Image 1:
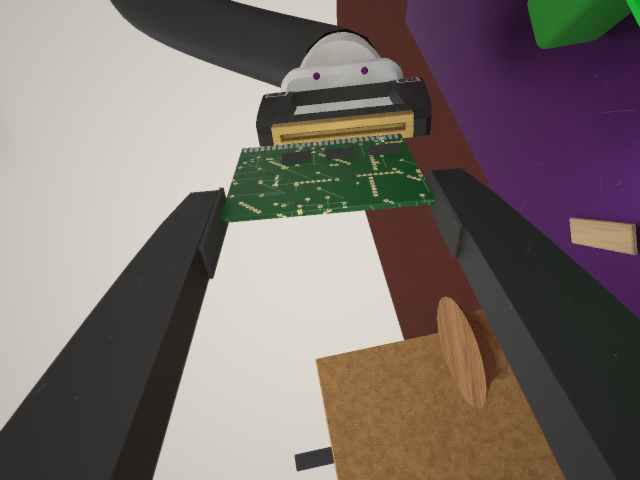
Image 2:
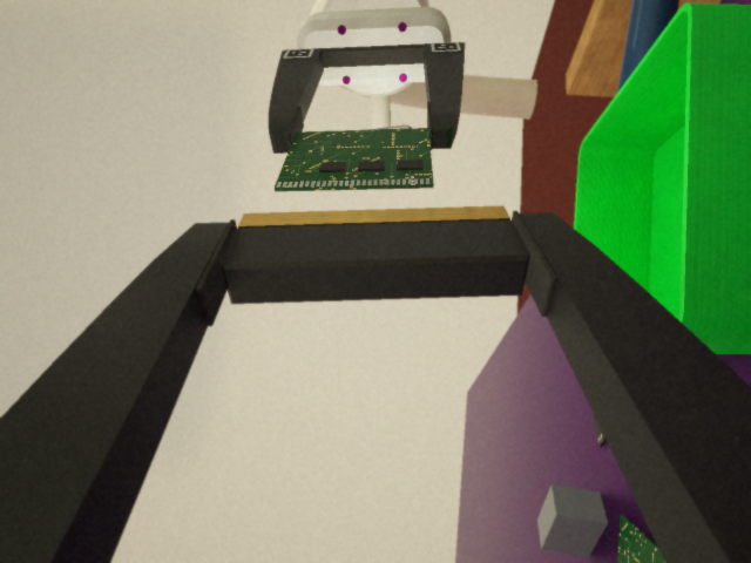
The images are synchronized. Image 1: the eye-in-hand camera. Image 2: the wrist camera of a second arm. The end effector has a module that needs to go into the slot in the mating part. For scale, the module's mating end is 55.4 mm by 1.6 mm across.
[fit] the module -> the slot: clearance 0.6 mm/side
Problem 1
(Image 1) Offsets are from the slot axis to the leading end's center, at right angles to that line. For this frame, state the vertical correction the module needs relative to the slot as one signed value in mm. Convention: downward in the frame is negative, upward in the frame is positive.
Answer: -8 mm
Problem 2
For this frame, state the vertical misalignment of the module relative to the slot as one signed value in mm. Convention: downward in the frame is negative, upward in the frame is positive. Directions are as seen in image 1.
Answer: +8 mm
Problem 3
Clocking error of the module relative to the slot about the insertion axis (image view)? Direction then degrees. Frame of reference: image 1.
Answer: CW 2 deg
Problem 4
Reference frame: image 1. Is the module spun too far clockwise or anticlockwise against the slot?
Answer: clockwise
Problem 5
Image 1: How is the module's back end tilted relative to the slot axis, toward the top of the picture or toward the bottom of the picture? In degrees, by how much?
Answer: down, 6 degrees
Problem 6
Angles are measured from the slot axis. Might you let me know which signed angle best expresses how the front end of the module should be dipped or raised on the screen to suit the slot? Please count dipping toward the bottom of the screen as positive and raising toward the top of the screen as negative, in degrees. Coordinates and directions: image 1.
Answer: +6°
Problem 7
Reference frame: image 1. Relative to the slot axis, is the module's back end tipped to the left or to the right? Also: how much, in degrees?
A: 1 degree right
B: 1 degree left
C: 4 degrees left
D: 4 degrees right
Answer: D
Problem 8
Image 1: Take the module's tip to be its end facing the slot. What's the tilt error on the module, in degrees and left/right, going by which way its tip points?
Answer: 4° left
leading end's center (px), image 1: [321, 142]
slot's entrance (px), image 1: [342, 132]
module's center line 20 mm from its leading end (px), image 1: [323, 168]
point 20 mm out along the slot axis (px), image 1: [342, 145]
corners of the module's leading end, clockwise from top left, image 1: [244, 147], [398, 133], [398, 137], [245, 152]
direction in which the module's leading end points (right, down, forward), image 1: [-0.03, -0.60, 0.80]
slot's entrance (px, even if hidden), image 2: [374, 227]
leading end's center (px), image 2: [353, 188]
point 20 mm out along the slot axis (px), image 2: [373, 194]
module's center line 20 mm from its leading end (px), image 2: [357, 160]
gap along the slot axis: 4.4 cm
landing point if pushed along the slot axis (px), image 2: [349, 257]
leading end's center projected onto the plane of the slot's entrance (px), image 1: [325, 114]
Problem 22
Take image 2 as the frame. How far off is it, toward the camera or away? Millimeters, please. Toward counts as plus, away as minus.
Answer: -9 mm
